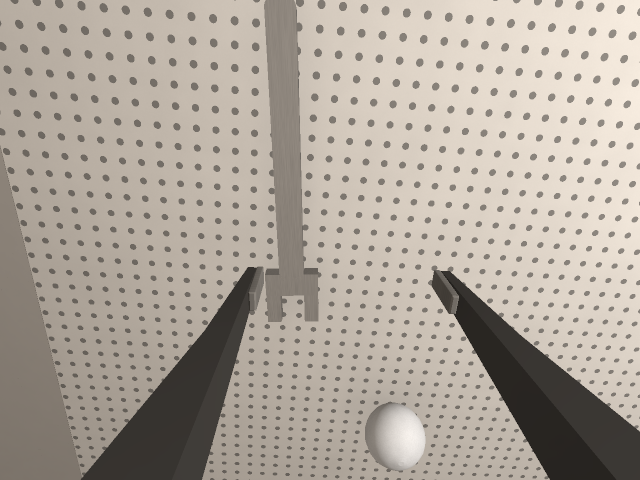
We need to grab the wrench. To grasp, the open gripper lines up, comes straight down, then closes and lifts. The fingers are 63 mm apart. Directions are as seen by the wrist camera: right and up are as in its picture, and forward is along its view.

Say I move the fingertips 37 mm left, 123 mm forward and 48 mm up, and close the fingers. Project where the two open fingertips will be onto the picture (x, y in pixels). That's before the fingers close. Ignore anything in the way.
(239, 191) and (326, 193)

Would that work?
No
